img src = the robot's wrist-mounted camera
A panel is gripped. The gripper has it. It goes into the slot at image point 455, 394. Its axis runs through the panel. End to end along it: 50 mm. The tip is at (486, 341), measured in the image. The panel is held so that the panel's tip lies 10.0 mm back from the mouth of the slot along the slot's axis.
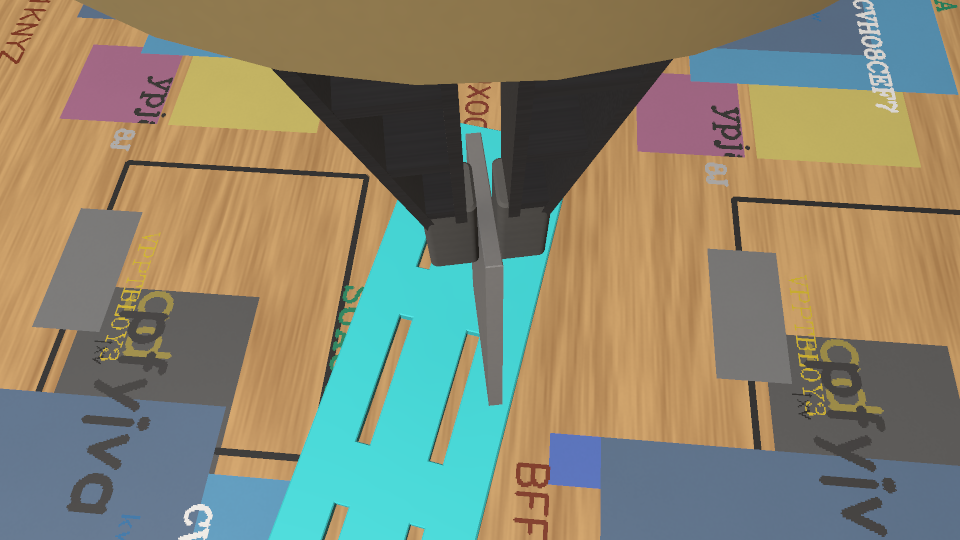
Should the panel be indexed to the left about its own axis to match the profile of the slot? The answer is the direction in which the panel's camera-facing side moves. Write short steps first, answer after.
Across its tip, its midline runs from (480, 342) to (493, 341)
Matched to the slot, that would run from (480, 340) to (493, 343)
So it's rolled about 22° to the right
Final answer: Yes

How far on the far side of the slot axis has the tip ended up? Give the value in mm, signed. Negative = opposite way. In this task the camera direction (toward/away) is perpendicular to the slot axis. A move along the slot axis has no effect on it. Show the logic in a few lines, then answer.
Tip at (486, 341), slot at (455, 394)
Gap along the axis ≈ 10.0 mm
Pushed straight in, it lands at (487, 356)
Its miss has a component of 34.1 px further from the camera
Scale that way ≈ 3.87 px/mm
Offset = 34.1 / 3.87 = 8.8 mm
Final answer: 8.8

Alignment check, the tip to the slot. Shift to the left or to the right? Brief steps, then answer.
Tip at (486, 341), slot at (455, 394)
Gap along the axis ≈ 10.0 mm
Pushed straight in, it lands at (487, 356)
Its miss has a component of 35.2 px to the right
Scale that way ≈ 4.05 px/mm
Offset = 35.2 / 4.05 = 8.7 mm
Final answer: Left

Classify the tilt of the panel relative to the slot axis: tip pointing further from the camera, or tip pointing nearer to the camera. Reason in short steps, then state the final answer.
Tip at (486, 341)
50 mm back along its center line: (482, 195)
If it were straight, that would be at (483, 235)
The difference has a component of 41.6 px further from the camera
At about 4.79 px/mm, that's 41.6 / 4.79 = 8.7 mm
Its back end leans asin(8.7 / 50) = 10° that way, so its tip points nearer to the camera
Final answer: Nearer
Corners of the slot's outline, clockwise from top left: (467, 330), (480, 333), (442, 464), (428, 460)
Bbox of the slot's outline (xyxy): [428, 330, 480, 464]
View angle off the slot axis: 18°
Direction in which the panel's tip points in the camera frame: [0.02, 0.61, 0.79]
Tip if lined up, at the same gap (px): (453, 380)
